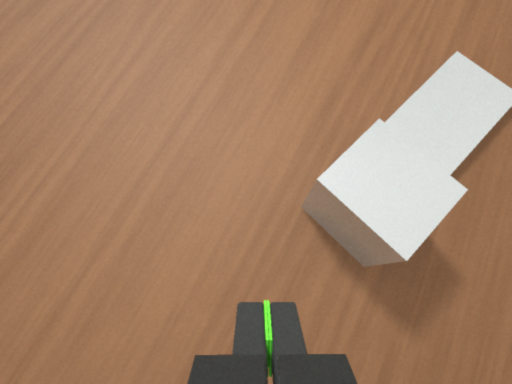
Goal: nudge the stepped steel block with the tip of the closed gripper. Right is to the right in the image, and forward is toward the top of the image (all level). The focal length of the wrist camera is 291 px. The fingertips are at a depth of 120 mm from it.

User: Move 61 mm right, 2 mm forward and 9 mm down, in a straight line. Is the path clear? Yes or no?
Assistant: Yes

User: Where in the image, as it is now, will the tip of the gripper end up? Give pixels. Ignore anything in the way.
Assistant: (403, 309)

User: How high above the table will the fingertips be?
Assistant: 38 mm
